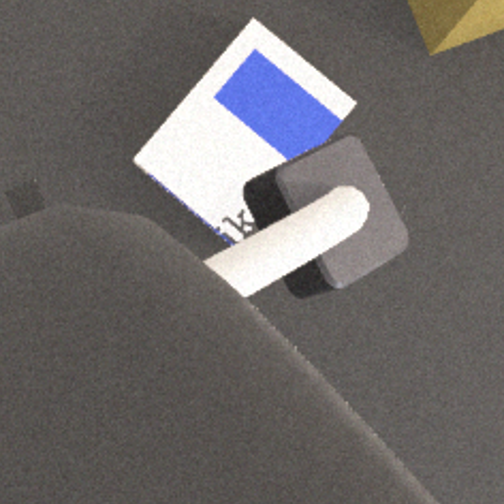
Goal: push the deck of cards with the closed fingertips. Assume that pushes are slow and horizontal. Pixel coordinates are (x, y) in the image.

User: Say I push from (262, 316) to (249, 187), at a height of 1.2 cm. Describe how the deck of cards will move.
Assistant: It slides, and turns clockwise by about 20° (seen from above).
